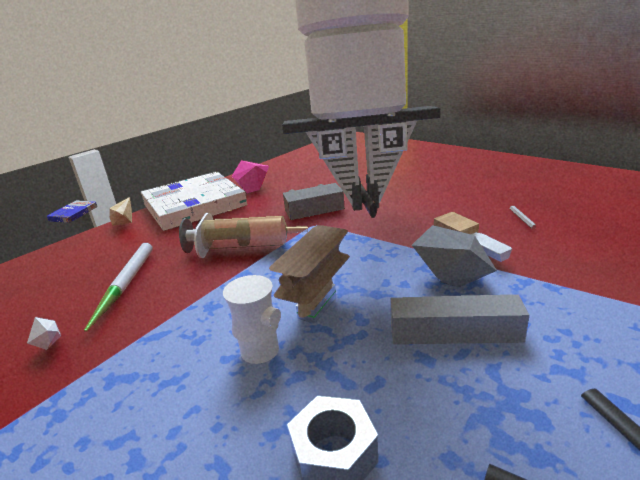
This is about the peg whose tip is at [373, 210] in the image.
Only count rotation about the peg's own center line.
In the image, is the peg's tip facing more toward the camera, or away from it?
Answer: toward
